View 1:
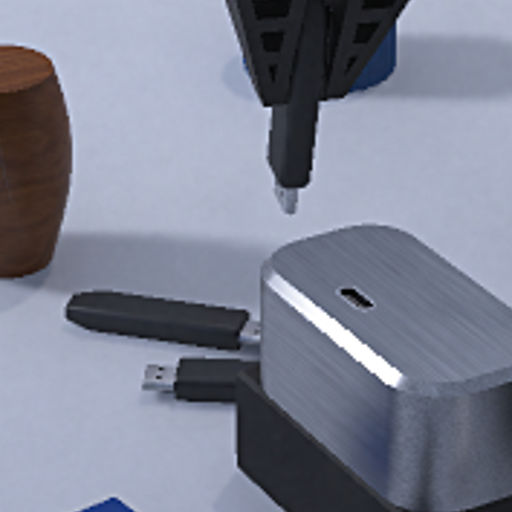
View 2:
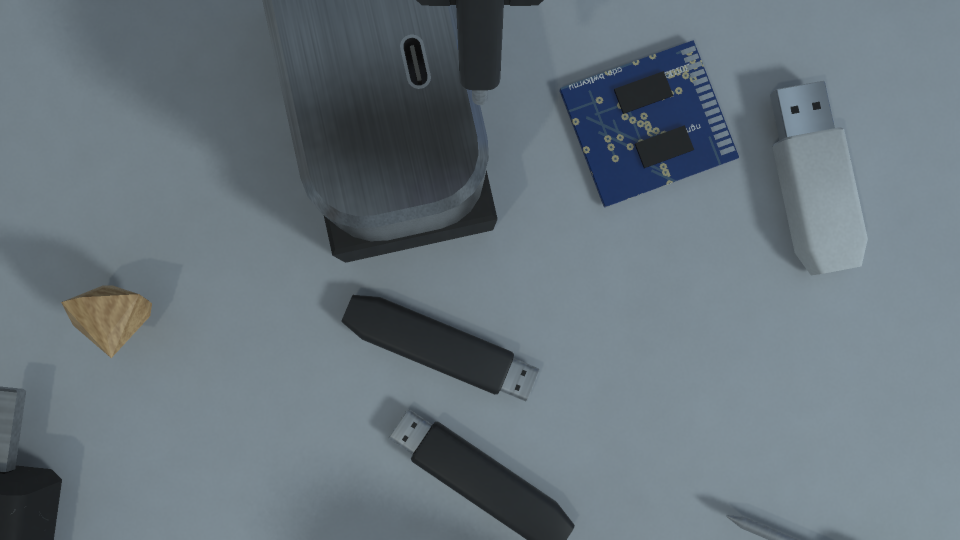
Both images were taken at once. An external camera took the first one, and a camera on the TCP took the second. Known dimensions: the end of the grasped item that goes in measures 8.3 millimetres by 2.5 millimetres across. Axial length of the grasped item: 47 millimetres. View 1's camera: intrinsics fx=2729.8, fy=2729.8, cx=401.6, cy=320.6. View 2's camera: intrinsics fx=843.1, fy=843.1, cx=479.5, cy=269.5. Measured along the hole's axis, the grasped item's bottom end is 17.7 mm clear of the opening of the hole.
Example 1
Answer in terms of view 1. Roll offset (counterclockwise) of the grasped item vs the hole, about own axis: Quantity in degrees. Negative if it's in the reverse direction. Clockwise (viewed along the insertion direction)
-13
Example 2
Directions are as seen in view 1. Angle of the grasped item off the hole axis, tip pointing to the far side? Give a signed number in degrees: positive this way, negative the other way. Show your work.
If it were straight, the grasped item would be seen about 63° from end-on
It's seen about 52° from end-on
Its top leans 63 - 52 = 11° to the near side, so its tip points to the far side
Answer: 11
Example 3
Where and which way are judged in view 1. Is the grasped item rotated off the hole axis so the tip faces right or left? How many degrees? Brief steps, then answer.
Tip at (284, 202)
30 mm back along its center line: (299, 70)
If it were straight, that would be at (284, 53)
The difference has a component of 15.7 px right
At about 5.57 px/mm, that's 15.7 / 5.57 = 2.8 mm
Its top leans asin(2.8 / 30) = 5° that way, so its tip points left
Answer: 5° left
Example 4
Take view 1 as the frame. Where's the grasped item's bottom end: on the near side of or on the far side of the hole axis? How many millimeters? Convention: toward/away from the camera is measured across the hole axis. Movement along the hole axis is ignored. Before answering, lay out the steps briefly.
View 1: tip at (284, 202), hole at (356, 298)
View 2: tip at (480, 82), hole at (415, 61)
Let g be the gap along the axis, d the offset away from view 1's camera, and s the offset to the right in view 1
s ≈ -13.4 mm
In view 1 it looks 17.8 mm out along the axis: 0.88 g + 0.48 d + 0.01 s = 17.8
In view 2 it looks -4.6 mm out along the axis: 0.3 g - 0.85 d + 0.43 s = -4.6
Solving: g = 17.7 mm, d = 4.9 mm
Answer: 4.9 mm to the far side
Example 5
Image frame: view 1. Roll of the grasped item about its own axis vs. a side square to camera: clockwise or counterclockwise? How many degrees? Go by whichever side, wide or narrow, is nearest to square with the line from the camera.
Hard to tell from this view: somewhere between 9° counterclockwise and 40° counterclockwise. A closer look or another angle would help.
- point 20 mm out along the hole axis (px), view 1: (357, 203)
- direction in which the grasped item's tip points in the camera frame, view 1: [-0.12, 0.76, 0.64]
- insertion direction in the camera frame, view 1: [-0.02, 0.87, 0.49]
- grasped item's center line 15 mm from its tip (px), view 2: (480, 31)
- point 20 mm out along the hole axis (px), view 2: (409, 22)
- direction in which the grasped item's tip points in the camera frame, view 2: [0.00, 0.27, 0.96]
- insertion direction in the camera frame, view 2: [-0.03, 0.06, 1.00]
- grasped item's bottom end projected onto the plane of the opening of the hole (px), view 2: (477, 110)
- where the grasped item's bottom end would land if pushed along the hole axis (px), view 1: (285, 285)
